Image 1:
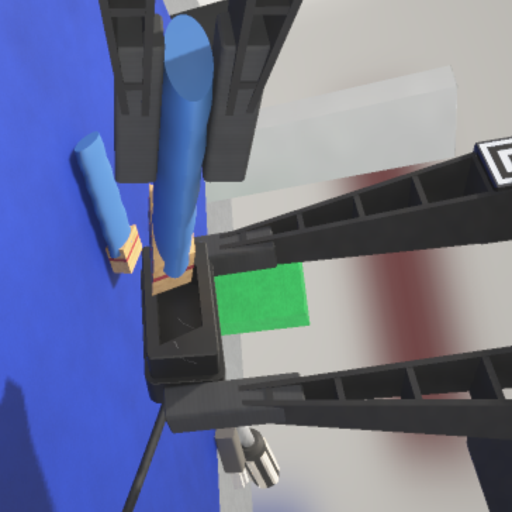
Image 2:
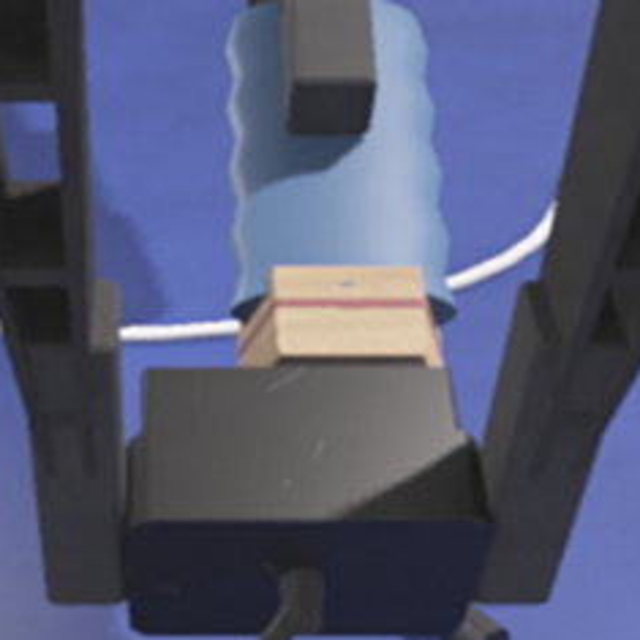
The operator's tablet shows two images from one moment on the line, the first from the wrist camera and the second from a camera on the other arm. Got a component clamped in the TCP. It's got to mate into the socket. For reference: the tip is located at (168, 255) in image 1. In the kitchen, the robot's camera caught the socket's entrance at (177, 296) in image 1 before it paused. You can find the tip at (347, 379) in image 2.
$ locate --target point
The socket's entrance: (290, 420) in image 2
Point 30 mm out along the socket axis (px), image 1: (170, 227)
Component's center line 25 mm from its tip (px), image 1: (174, 192)
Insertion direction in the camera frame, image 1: [0.14, 0.62, 0.77]
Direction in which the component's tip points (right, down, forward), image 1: [0.01, 0.63, 0.77]
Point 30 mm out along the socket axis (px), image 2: (278, 253)
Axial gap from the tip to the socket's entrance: 8.3 mm
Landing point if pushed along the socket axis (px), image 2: (353, 428)
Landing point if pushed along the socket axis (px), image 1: (170, 272)

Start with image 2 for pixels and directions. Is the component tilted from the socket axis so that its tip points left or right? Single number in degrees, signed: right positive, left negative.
-2

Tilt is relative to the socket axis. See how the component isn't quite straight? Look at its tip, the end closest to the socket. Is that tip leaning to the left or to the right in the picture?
Left

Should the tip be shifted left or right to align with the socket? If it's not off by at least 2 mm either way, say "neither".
Left

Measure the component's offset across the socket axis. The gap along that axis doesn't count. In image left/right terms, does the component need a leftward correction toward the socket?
Yes

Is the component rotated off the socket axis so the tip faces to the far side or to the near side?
Far side

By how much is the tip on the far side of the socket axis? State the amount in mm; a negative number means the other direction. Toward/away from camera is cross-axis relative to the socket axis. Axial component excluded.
2.5

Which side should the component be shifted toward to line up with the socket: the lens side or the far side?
the lens side
